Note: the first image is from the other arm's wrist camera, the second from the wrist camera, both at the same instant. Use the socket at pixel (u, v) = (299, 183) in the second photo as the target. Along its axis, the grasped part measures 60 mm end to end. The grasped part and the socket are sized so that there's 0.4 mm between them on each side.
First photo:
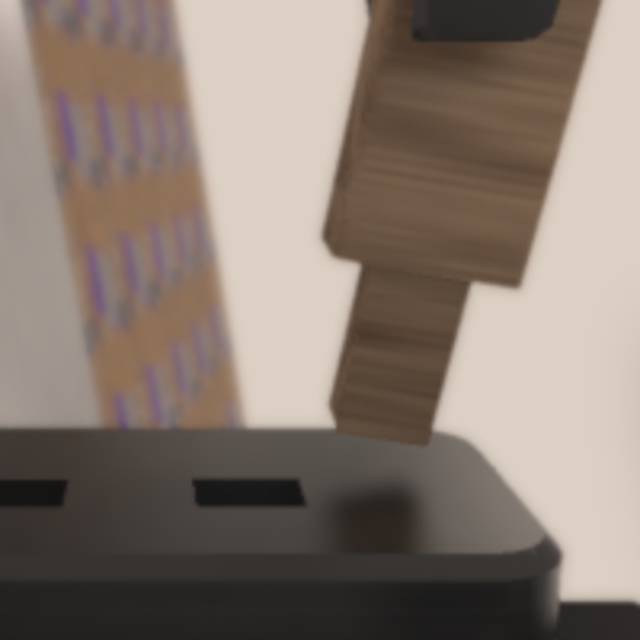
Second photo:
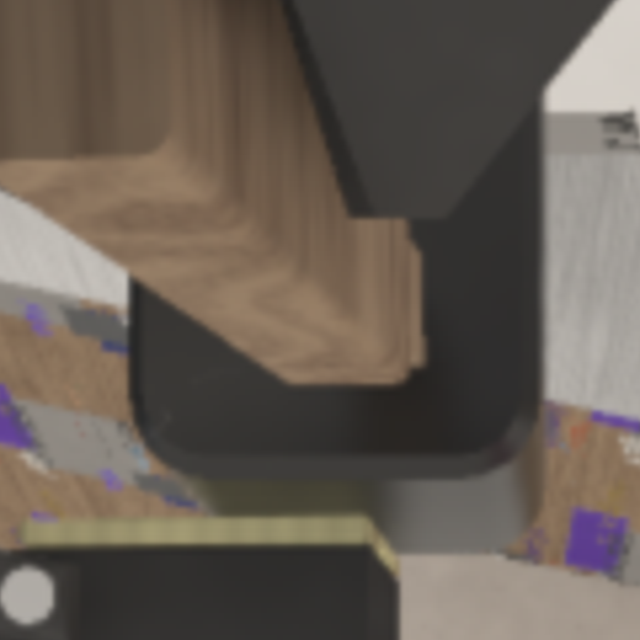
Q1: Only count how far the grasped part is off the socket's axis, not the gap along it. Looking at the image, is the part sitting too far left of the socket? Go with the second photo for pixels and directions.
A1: No

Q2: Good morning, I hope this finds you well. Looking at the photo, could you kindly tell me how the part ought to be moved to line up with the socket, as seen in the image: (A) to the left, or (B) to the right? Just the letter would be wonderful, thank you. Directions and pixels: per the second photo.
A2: A

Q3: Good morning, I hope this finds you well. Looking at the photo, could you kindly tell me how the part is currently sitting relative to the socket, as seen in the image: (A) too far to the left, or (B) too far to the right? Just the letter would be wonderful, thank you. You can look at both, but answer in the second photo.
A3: B

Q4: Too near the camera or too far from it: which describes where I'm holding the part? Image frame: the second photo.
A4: Too near the camera.

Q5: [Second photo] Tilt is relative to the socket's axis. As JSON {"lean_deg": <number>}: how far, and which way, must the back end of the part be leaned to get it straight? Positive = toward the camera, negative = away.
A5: {"lean_deg": -8}

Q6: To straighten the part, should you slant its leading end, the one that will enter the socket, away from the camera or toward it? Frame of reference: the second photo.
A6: toward

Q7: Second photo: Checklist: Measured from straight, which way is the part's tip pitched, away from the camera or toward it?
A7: The tip is pitched 8° away from the camera.

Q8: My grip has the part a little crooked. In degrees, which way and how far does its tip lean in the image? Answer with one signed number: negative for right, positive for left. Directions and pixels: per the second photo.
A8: -8°

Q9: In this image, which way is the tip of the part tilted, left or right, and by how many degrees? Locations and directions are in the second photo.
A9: Right, 8 degrees
